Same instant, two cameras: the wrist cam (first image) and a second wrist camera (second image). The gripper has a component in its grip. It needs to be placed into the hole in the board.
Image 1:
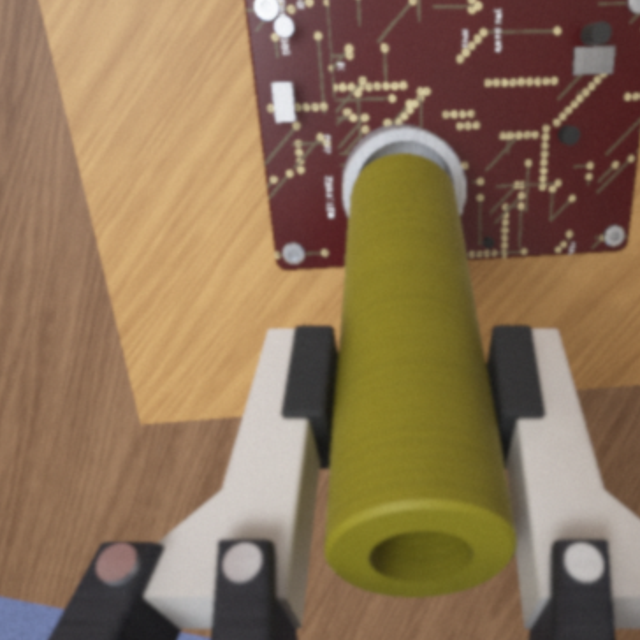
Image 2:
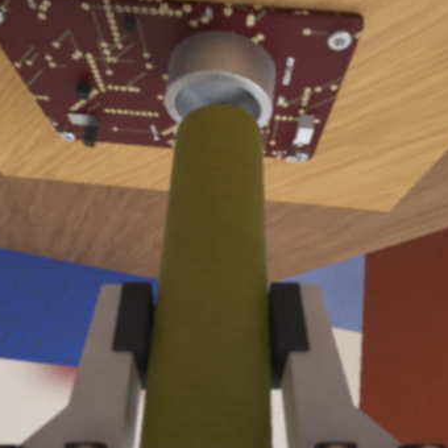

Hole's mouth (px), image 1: [405, 193]
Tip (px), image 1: [403, 202]
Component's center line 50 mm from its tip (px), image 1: [410, 345]
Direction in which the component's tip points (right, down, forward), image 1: [-0.04, -0.68, 0.73]
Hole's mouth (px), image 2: [217, 109]
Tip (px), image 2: [219, 141]
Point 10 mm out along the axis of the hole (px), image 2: [214, 139]
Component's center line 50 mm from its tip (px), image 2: [212, 286]
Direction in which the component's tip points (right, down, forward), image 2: [0.04, -0.85, 0.52]
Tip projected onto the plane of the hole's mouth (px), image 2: [222, 109]
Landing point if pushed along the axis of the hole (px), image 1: [399, 194]
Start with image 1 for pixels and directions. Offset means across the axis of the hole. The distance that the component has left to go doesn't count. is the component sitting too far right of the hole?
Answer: no
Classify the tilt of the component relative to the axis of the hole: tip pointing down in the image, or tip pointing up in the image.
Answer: Up
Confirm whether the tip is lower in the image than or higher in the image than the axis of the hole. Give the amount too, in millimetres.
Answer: 0 mm
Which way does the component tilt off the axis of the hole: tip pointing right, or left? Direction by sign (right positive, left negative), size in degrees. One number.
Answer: 4
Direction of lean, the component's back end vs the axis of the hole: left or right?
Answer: Left
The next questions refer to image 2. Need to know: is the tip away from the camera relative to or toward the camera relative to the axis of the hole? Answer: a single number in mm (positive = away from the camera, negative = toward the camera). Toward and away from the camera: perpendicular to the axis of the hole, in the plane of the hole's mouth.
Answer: 0
